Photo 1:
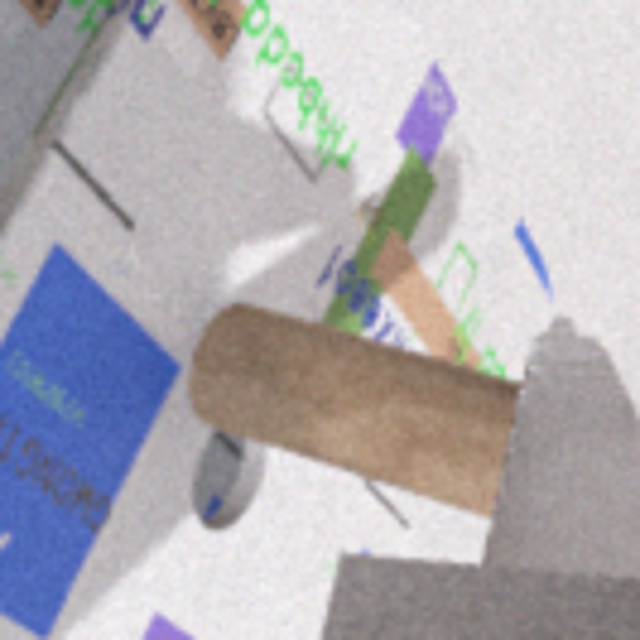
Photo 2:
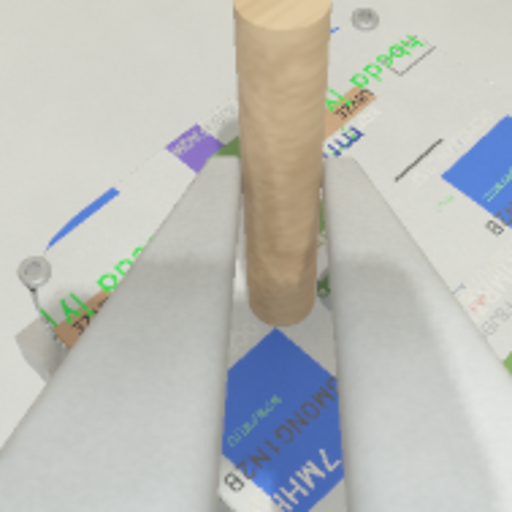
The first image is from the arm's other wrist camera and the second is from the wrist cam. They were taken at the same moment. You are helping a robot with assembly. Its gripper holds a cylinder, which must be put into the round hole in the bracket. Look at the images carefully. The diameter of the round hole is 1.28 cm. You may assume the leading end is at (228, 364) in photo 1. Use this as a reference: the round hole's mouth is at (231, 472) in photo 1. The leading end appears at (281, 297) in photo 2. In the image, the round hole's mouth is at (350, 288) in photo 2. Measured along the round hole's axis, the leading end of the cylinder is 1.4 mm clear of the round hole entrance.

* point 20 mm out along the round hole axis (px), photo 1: (397, 529)
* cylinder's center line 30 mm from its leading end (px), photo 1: (498, 448)
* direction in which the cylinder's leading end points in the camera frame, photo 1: [-0.88, -0.29, 0.38]
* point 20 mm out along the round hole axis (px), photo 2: (357, 227)
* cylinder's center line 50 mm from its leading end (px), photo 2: (282, 119)
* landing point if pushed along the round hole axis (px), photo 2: (281, 301)
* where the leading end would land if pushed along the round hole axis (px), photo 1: (217, 361)
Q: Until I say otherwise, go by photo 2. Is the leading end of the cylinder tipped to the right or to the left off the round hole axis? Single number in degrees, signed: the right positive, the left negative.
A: 0
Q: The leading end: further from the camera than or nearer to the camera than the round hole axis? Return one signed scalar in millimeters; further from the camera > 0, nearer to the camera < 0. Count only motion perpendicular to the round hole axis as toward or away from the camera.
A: -4
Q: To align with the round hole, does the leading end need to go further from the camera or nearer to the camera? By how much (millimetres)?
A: further, 4 mm
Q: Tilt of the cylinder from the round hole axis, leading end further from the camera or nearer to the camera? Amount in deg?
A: 0°
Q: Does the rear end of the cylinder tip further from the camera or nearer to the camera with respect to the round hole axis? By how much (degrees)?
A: 0°
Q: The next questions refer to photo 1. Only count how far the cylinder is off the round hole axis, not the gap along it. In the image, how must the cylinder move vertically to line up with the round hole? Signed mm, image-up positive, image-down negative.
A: -10 mm
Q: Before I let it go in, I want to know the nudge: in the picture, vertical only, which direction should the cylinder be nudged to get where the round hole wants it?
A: Down
